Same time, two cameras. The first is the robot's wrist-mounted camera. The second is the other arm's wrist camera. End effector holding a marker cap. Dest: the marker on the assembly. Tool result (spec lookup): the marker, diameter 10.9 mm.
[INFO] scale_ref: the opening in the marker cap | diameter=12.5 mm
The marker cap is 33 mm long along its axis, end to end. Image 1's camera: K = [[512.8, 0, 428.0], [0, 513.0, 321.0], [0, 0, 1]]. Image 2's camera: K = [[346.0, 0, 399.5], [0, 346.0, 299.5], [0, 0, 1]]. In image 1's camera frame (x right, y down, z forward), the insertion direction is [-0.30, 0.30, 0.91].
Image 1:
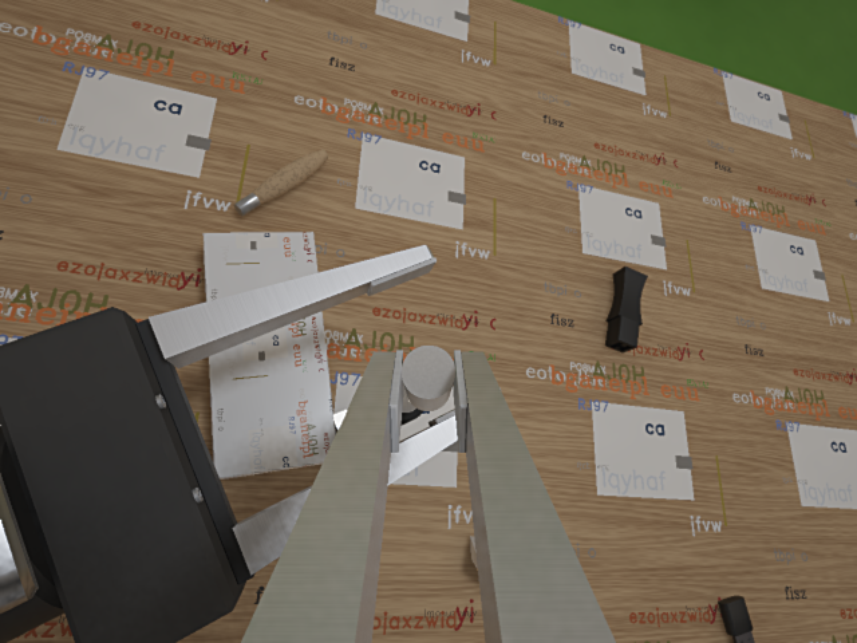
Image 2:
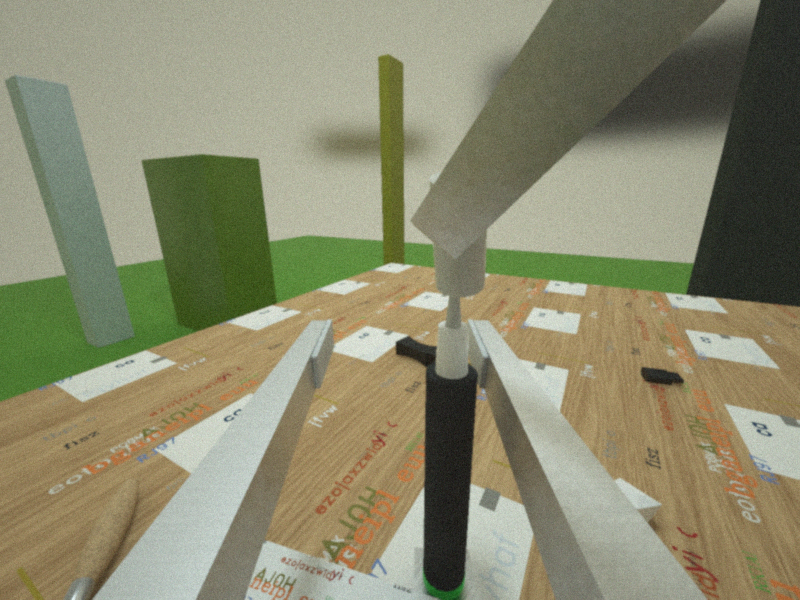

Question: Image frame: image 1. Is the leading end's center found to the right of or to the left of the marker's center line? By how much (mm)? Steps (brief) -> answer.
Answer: Leading end at [428, 389], marker at [425, 386]
Gap along the axis ≈ 3.1 mm
Pushed straight on, it lands at [425, 390]
Its miss has a component of 0.1 px right
Scale that way ≈ 2.76 px/mm
Offset = 0.1 / 2.76 = 0.0 mm
So: 0.0 mm
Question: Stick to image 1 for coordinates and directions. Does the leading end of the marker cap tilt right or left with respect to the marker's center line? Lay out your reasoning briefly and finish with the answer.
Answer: Leading end at [428, 389]
30 mm back along its center line: [428, 373]
If it were straight, that would be at [459, 370]
The difference has a component of 29.3 px left
At about 3.31 px/mm, that's 29.3 / 3.31 = 8.9 mm
Its rear end leans asin(8.9 / 30) = 17° that way, so its leading end points right
So: Right
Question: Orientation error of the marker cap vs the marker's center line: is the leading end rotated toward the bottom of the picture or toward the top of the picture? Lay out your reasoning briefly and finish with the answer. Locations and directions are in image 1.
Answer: Leading end at [428, 389]
30 mm back along its center line: [428, 373]
If it were straight, that would be at [459, 370]
The difference has a component of 4.4 px toward the bottom of the picture
At about 3.42 px/mm, that's 4.4 / 3.42 = 1.3 mm
Its rear end leans asin(1.3 / 30) = 2° that way, so its leading end points toward the top of the picture
So: Up
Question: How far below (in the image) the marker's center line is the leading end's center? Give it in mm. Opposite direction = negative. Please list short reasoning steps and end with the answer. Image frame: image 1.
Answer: Leading end at [428, 389], marker at [425, 386]
Gap along the axis ≈ 3.1 mm
Pushed straight on, it lands at [425, 390]
Its miss has a component of 4.7 px toward the bottom of the picture
Scale that way ≈ 2.85 px/mm
Offset = 4.7 / 2.85 = 1.6 mm
So: 1.6
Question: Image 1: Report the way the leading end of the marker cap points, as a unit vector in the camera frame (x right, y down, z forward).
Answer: [0.00, 0.27, 0.96]
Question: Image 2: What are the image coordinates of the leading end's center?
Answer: [459, 284]
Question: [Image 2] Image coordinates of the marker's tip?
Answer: [454, 293]
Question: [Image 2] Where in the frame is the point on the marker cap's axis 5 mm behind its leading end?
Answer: [459, 270]
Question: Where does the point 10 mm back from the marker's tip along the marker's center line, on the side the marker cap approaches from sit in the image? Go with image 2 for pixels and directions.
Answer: [455, 262]
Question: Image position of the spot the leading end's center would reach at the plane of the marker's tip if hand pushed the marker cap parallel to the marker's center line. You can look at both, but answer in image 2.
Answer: [459, 294]
